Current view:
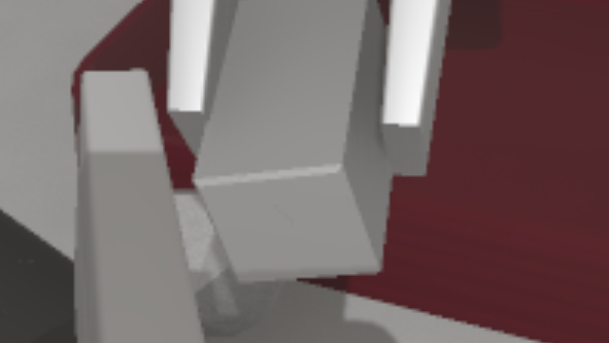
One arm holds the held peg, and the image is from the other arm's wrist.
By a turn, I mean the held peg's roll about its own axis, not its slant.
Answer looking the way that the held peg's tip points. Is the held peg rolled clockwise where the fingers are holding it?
Yes
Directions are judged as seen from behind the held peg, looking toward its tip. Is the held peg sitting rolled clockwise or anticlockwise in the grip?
Clockwise
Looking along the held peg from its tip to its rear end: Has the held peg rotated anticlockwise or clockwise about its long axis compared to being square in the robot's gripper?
Anticlockwise
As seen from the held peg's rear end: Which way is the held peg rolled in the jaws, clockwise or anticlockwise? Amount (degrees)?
Clockwise, 13.6°
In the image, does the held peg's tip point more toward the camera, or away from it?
Toward
